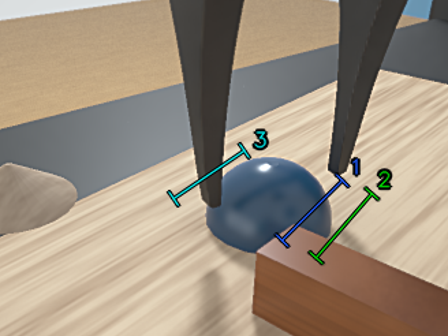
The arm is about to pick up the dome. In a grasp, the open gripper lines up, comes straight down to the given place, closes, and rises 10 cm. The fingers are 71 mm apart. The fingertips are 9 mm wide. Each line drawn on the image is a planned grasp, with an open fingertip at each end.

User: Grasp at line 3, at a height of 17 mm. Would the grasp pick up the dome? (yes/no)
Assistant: no
